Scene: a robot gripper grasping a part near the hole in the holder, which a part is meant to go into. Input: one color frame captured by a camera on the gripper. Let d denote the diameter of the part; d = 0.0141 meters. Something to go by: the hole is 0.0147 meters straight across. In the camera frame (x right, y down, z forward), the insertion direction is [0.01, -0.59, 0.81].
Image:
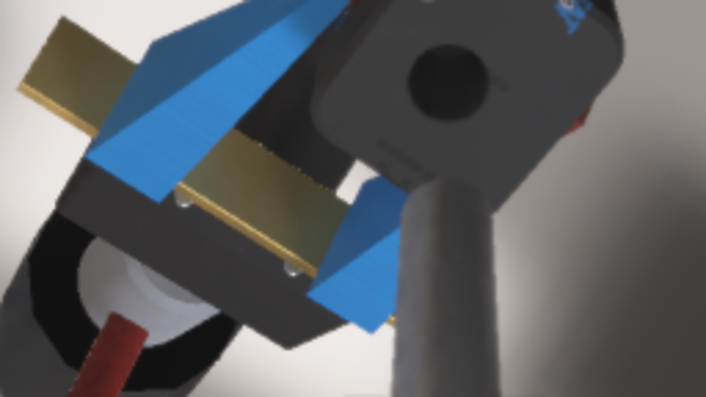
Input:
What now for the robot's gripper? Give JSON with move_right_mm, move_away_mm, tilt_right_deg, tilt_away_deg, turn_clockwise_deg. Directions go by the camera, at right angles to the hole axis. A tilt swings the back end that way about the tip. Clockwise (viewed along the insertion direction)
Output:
{"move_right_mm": 0.0, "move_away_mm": 0.2, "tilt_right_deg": 0, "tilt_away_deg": 0, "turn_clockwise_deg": 0}
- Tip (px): [446, 220]
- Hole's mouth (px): [448, 83]
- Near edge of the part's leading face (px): [447, 178]
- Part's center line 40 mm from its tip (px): [445, 365]
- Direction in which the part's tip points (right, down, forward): [0.01, -0.59, 0.81]
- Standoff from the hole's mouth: 53 mm
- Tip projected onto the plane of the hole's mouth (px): [448, 82]
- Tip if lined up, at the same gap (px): [447, 221]
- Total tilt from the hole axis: 0°
